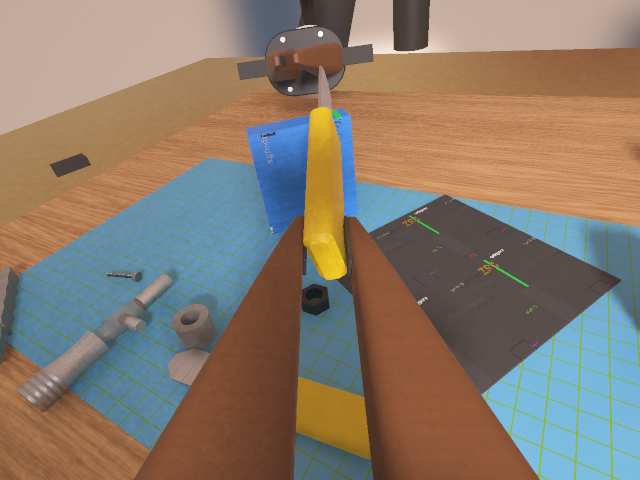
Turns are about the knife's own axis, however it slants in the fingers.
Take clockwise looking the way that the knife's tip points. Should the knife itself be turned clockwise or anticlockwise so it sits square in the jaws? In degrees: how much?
19 degrees clockwise
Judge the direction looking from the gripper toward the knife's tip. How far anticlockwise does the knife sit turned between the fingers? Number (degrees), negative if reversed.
19
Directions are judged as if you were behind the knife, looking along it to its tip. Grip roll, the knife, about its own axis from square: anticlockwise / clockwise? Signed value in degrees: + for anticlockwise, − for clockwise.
19
